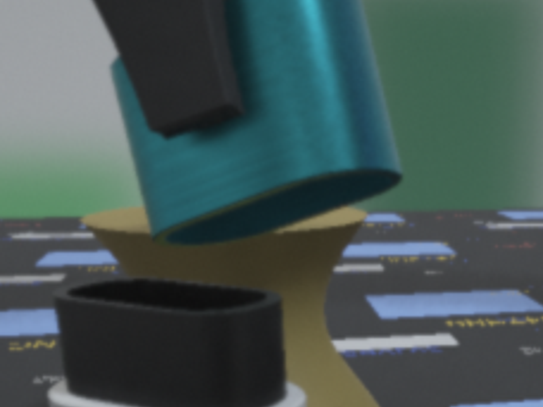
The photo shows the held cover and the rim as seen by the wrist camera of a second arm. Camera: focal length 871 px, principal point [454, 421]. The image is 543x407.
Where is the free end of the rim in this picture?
[166, 293]
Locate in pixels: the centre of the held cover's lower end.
[276, 211]
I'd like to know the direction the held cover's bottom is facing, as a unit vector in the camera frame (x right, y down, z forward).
[0.23, 0.97, 0.06]
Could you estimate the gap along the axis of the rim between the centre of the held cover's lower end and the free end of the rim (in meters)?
0.0150 m
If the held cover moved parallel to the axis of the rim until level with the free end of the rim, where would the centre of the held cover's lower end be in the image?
[281, 285]
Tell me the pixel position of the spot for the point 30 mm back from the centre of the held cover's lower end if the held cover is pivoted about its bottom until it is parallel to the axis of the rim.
[267, 50]
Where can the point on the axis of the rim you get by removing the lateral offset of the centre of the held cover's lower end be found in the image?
[158, 216]
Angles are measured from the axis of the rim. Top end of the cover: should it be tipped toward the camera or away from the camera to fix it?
toward
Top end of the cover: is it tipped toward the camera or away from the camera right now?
away
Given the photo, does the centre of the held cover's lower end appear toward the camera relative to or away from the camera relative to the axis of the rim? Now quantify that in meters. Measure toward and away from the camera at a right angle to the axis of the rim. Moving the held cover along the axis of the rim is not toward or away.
Can't tell exactly from this view: somewhere between 0.0020 m toward and 0.0090 m away. I'd look again from closer, or from another side.
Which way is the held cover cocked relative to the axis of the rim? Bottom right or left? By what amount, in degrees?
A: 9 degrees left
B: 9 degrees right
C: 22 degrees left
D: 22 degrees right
B
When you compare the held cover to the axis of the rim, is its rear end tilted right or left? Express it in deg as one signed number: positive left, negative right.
+9
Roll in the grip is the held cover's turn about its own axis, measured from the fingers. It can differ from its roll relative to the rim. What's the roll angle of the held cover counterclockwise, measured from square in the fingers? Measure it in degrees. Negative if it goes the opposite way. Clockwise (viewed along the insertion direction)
-11
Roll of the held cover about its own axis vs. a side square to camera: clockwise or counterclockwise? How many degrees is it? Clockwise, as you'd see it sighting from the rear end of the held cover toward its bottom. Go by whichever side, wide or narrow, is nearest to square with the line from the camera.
clockwise, 34 degrees
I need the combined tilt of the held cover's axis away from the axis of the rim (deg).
21 degrees
